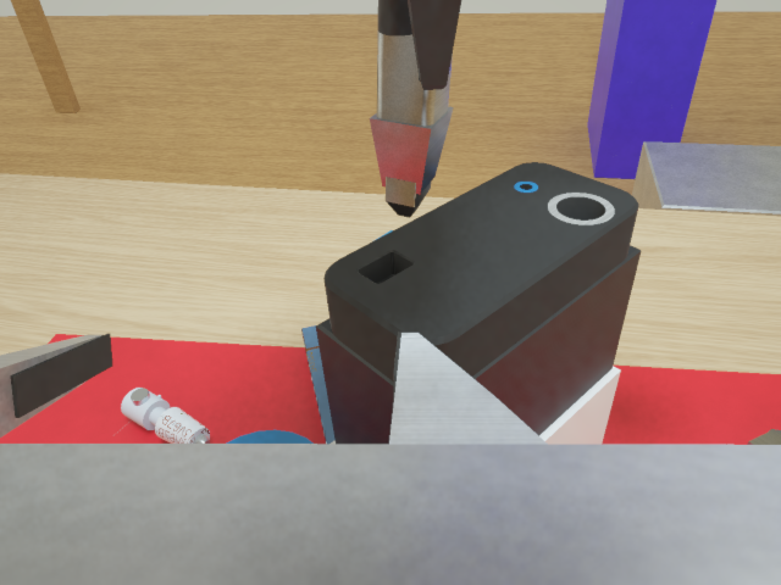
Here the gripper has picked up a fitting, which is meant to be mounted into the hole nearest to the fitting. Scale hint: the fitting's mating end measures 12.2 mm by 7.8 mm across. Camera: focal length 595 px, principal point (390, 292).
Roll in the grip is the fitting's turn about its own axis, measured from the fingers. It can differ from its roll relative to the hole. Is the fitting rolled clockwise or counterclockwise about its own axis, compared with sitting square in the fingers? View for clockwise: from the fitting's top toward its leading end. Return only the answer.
Clockwise
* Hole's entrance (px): (385, 266)
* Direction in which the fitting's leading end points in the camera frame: [-0.03, 0.81, 0.58]
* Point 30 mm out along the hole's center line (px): (378, 169)

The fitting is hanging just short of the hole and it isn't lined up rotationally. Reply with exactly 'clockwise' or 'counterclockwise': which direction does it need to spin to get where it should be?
clockwise

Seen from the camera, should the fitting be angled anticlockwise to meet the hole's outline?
No
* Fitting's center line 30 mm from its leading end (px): (413, 95)

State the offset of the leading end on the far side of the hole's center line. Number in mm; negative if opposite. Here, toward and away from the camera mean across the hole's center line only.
-4.7
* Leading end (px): (407, 212)
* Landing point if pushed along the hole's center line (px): (410, 274)
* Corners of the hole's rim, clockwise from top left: (356, 269), (392, 249), (414, 262), (378, 283)
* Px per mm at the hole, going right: 3.5

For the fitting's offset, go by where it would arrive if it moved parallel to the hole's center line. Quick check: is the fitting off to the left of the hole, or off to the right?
It's off to the right.

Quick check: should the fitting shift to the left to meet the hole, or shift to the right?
It should shift to the left.
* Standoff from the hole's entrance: 19.9 mm

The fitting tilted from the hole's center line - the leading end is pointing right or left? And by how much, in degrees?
Left, 5 degrees

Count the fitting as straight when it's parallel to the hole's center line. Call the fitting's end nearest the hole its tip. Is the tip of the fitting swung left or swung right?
It's swung left.
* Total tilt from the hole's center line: 5 degrees
